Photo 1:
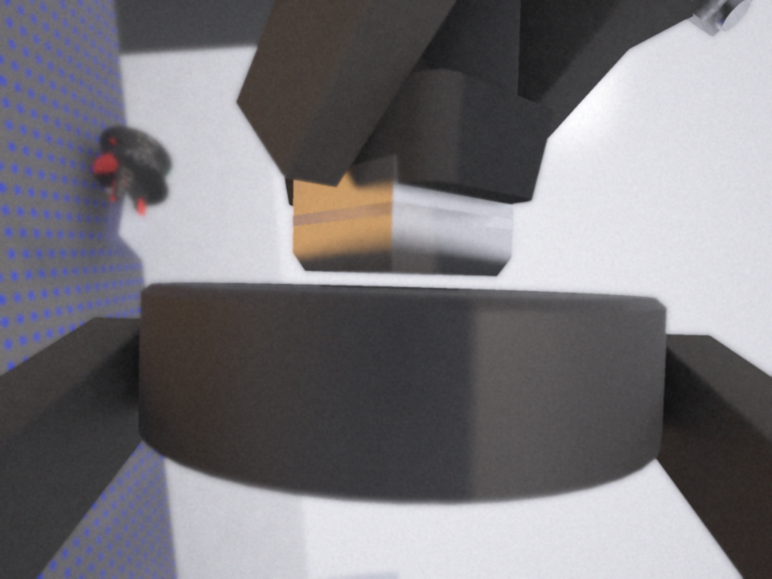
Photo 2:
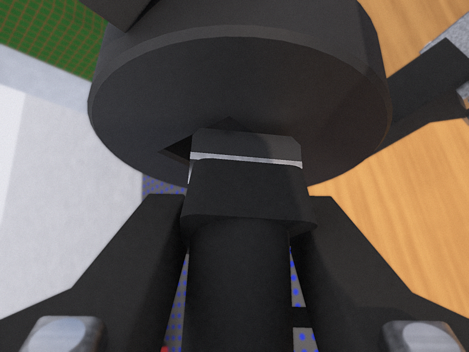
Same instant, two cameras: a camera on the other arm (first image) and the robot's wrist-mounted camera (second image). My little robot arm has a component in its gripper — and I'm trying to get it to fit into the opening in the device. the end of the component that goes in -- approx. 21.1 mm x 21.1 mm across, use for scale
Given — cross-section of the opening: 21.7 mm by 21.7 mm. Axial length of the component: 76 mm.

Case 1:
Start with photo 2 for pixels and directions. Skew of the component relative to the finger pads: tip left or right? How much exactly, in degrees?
0.9 degrees right
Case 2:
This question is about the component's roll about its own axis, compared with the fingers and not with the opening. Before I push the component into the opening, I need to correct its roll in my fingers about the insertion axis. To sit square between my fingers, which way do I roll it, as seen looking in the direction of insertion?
Counterclockwise
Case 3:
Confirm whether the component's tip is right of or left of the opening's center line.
right
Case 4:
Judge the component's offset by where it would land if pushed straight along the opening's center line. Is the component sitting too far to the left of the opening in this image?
No
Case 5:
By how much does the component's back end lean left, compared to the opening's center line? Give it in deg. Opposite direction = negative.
0.0
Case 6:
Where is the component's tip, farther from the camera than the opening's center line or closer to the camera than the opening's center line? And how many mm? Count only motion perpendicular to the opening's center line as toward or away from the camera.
4.9 mm closer
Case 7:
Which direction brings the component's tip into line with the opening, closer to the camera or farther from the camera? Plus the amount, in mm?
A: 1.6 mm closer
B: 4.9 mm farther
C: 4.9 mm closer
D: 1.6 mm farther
B
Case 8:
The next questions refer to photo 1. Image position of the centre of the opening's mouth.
[388, 287]
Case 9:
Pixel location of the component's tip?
[399, 274]
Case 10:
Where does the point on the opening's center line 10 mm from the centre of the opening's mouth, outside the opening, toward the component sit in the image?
[390, 218]
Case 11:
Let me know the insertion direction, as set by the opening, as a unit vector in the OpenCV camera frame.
[-0.03, 1.00, 0.03]
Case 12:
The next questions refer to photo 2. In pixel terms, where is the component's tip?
[239, 153]
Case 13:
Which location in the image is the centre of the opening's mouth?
[226, 155]
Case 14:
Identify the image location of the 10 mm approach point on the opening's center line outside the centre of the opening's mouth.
[224, 194]
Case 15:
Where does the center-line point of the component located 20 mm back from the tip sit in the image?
[237, 241]
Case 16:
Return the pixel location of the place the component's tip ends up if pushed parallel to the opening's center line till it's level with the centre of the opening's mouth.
[240, 146]
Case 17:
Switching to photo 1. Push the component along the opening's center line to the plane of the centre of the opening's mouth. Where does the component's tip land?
[399, 288]
